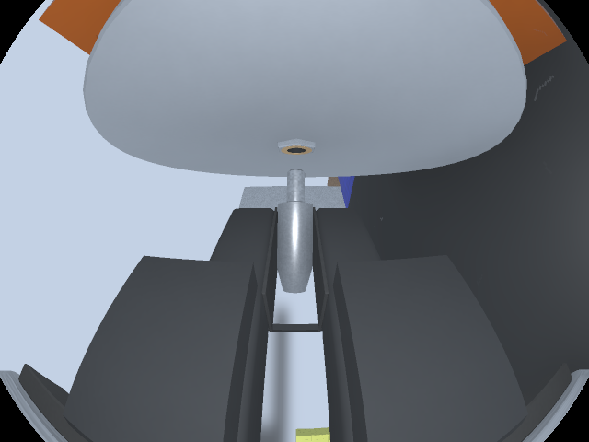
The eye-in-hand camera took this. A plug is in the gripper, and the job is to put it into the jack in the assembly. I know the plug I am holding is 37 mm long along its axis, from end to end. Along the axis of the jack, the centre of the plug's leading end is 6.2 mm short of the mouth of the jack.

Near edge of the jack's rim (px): (296, 147)
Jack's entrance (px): (296, 150)
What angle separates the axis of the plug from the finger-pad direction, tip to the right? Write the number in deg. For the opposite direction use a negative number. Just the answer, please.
1.0
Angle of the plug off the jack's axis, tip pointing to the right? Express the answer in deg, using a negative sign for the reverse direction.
0.9
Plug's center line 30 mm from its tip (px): (294, 268)
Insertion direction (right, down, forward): [0.00, -1.00, -0.06]
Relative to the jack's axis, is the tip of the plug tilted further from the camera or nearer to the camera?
Further
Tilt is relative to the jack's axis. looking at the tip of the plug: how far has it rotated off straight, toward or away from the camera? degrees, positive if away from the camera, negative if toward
+8.7°
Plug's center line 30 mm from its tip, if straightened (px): (296, 265)
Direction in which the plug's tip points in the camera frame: [0.01, -1.00, 0.09]
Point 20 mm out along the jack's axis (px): (296, 214)
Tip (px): (296, 170)
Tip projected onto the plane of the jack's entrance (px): (296, 151)
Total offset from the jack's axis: 1 mm
